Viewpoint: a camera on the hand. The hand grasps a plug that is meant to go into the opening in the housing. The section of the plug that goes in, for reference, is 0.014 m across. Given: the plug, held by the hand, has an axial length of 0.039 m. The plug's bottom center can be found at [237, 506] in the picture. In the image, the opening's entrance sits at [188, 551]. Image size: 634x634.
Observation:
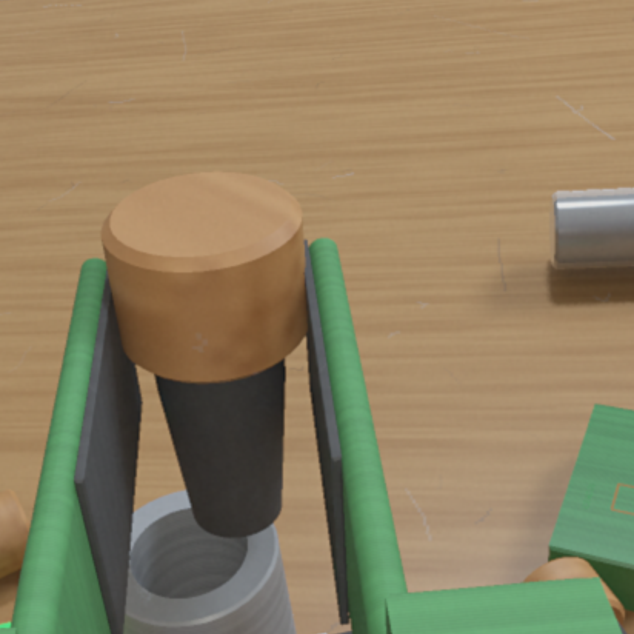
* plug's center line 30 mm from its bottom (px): [210, 288]
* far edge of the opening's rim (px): [179, 509]
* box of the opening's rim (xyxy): [129, 507, 247, 598]
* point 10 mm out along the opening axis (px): [172, 492]
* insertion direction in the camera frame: [0.13, 0.77, 0.62]
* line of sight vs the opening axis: 43°
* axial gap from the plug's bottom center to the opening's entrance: 4.1 mm
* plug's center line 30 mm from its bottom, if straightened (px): [191, 298]
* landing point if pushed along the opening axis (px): [242, 529]
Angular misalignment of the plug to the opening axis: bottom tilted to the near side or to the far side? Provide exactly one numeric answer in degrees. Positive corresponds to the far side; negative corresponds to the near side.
-2
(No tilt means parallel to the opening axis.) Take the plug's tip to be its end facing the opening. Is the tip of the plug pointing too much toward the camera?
Yes
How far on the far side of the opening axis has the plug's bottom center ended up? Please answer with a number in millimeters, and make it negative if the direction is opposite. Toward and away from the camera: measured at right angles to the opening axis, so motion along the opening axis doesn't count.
1.2
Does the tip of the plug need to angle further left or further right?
Further right
